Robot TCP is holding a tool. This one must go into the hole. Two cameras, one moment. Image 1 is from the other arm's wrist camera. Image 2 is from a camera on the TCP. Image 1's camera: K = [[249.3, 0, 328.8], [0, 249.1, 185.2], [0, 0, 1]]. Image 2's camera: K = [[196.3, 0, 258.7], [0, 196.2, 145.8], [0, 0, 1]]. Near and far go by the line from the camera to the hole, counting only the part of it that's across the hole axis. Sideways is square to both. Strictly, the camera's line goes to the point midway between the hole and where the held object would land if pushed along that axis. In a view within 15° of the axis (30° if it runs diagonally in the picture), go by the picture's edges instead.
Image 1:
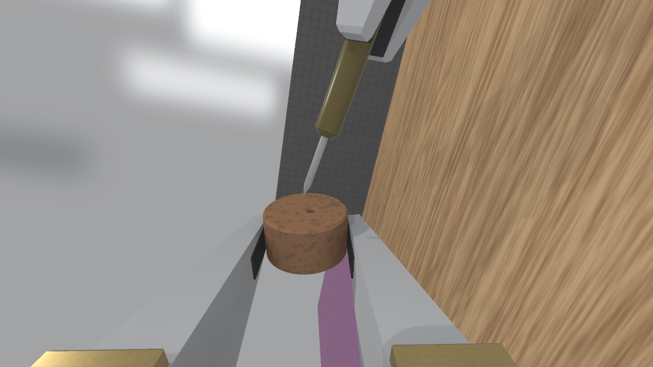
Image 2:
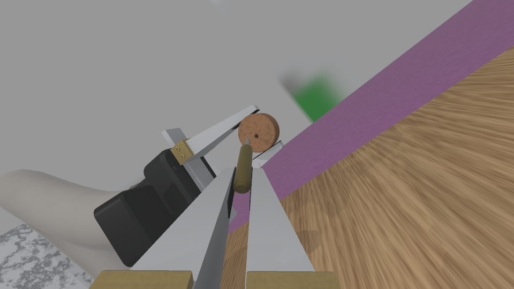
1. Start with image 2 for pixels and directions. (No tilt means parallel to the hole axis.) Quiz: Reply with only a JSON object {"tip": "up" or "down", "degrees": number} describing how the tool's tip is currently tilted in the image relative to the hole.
{"tip": "up", "degrees": 18.1}

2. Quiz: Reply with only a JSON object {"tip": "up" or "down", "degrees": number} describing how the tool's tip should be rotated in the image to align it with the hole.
{"tip": "down", "degrees": 18.1}

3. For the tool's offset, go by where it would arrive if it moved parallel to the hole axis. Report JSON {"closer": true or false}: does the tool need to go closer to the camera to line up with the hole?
{"closer": true}

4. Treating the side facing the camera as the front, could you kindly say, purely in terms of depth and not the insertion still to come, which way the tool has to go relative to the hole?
Toward the front

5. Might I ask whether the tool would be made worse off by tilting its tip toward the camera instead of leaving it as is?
No

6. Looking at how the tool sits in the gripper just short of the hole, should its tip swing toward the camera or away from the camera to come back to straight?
Its tip should swing 11.7° toward the camera.

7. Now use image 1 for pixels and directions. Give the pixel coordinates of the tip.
(303, 194)

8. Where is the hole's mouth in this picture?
(311, 210)

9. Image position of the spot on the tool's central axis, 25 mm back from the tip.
(328, 126)

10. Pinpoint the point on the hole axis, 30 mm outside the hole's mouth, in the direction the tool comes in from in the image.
(309, 130)

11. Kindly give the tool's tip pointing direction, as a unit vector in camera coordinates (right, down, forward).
[-0.35, 0.91, 0.23]

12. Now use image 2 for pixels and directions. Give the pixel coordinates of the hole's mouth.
(256, 136)

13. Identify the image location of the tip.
(248, 137)

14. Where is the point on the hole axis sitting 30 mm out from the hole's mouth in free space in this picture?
(242, 142)

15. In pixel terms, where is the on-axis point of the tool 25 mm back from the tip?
(246, 151)

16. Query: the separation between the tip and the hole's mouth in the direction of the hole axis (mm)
8.1

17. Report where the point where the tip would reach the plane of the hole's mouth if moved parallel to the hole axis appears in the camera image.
(251, 136)

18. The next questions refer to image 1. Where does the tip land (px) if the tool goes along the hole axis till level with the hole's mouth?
(304, 214)

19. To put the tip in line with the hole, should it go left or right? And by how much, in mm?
2.6 mm right
